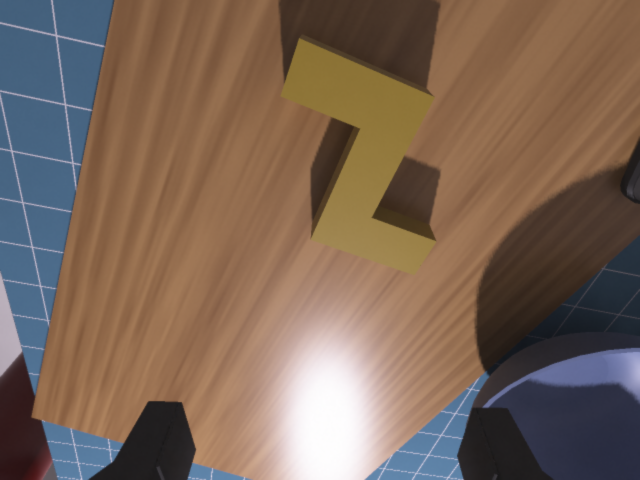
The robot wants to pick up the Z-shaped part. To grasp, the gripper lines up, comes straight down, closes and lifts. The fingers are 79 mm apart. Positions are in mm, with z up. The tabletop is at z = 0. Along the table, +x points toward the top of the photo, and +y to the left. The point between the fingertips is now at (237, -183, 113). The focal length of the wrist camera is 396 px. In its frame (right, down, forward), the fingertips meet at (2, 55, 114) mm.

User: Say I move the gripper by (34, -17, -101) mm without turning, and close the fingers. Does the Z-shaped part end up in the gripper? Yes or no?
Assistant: Yes

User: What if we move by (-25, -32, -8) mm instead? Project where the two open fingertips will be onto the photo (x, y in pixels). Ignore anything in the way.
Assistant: (303, 450) and (537, 455)

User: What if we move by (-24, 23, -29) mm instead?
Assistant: (163, 392) and (369, 396)
